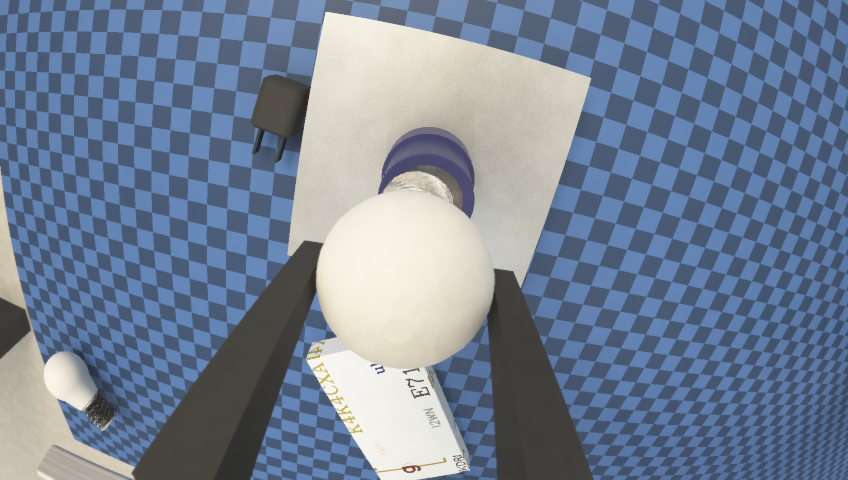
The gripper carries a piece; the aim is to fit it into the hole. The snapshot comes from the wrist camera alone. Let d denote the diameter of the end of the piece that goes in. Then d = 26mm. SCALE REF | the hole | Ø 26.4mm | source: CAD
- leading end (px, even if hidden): [416, 205]
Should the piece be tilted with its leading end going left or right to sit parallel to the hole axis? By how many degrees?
0 deg
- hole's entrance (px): [425, 200]
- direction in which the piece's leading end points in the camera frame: [0.04, -0.41, 0.91]
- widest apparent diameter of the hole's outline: 73 px
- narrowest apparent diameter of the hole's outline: 69 px
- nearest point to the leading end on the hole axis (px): [425, 205]
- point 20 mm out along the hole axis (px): [423, 221]
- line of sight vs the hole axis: 19 deg
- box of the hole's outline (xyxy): [389, 165, 462, 234]
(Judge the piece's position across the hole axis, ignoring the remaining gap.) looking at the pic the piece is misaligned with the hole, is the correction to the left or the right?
to the right
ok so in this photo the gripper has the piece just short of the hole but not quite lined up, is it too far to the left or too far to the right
too far to the left
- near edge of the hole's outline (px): [430, 165]
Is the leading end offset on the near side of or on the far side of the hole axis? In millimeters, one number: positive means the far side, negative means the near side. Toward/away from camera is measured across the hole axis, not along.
0
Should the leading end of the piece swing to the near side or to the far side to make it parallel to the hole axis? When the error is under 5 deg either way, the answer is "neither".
neither
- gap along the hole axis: 4 mm
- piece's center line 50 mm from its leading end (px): [406, 273]
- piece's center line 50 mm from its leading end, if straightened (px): [406, 272]
